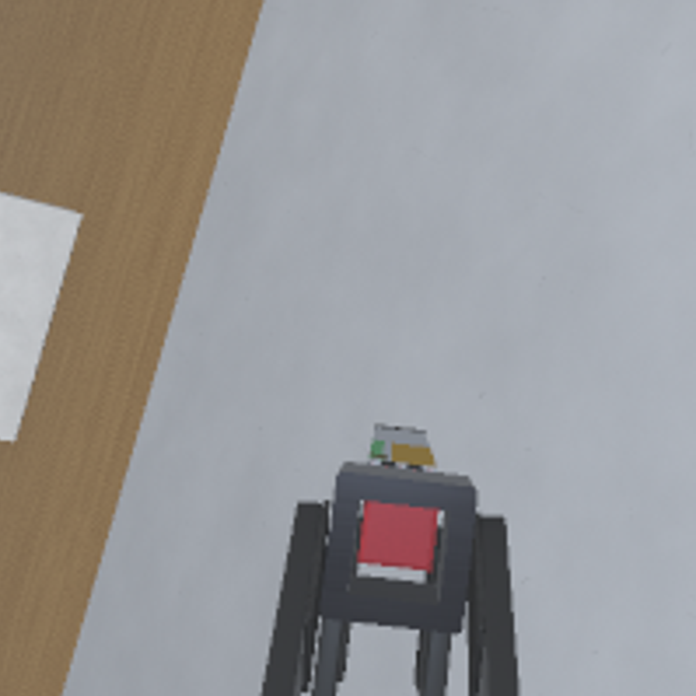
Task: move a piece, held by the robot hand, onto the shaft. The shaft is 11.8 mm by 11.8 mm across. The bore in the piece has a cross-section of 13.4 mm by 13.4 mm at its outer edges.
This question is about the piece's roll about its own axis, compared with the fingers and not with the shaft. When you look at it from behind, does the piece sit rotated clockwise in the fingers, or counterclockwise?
clockwise

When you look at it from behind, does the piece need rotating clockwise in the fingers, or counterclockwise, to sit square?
counterclockwise
